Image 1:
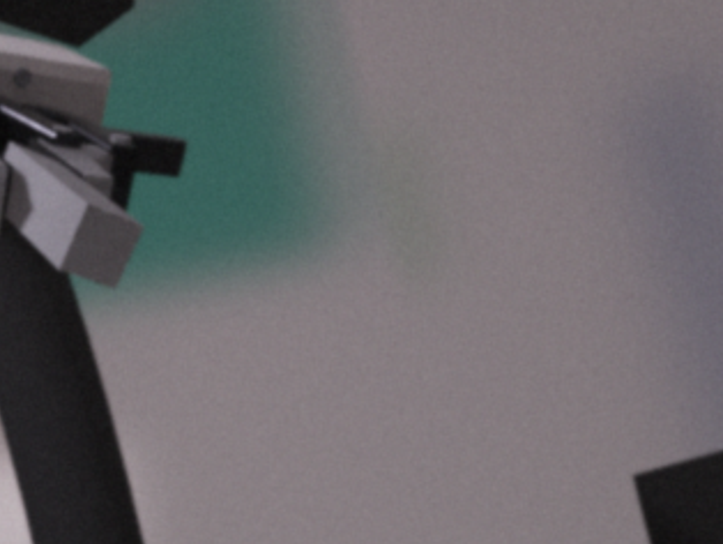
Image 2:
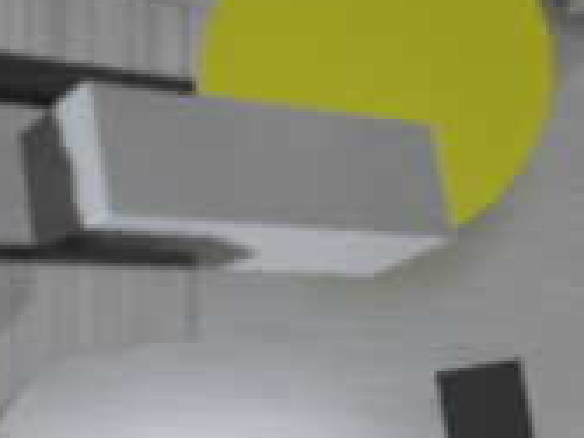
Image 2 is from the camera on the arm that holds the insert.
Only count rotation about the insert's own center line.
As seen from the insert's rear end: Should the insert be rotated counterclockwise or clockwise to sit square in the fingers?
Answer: Clockwise
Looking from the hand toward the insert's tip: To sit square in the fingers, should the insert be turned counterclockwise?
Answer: No
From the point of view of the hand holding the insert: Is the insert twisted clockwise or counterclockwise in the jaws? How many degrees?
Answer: Counterclockwise, 14 deg
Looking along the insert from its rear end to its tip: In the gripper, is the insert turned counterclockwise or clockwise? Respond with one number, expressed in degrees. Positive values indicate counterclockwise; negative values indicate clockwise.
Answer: 14
